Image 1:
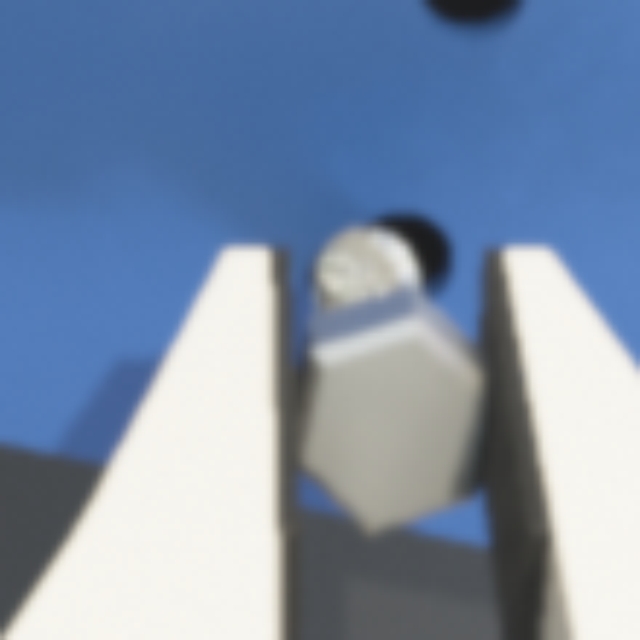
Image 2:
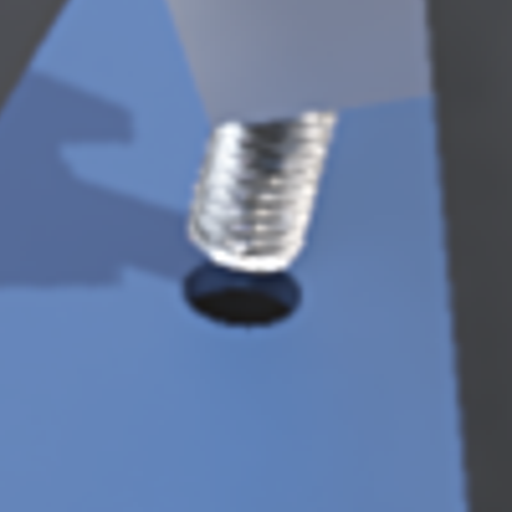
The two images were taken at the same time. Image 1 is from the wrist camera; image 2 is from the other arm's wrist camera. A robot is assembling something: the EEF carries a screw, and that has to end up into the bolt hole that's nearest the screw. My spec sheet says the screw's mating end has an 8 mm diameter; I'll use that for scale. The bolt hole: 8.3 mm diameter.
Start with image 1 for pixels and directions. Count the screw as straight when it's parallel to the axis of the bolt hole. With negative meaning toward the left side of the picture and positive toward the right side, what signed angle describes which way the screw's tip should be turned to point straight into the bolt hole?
+1.8°

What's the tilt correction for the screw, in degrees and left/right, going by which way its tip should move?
1.8° right

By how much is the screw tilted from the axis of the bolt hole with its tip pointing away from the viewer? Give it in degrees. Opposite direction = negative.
9.1

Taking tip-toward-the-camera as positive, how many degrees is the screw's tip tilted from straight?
-9.1 degrees

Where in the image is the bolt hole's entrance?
[402, 260]

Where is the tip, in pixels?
[364, 277]

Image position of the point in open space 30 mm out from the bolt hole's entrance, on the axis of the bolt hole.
[441, 497]

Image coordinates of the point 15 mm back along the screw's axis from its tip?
[379, 353]

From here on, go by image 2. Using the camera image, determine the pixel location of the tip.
[241, 237]

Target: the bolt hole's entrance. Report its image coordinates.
[242, 292]

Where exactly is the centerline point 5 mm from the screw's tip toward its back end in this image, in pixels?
[258, 177]

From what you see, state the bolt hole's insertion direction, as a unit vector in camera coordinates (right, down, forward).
[-0.07, 0.93, 0.36]

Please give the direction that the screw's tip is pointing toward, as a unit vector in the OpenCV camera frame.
[-0.23, 0.91, 0.36]

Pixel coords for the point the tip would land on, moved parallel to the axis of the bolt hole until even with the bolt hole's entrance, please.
[239, 264]

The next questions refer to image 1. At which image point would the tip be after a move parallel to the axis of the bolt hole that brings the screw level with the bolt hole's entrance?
[362, 262]

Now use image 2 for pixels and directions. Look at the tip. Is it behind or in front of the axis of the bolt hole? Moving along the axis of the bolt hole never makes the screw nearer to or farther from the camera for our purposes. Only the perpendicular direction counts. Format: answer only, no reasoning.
behind

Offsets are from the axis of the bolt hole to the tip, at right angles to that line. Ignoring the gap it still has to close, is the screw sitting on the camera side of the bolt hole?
No
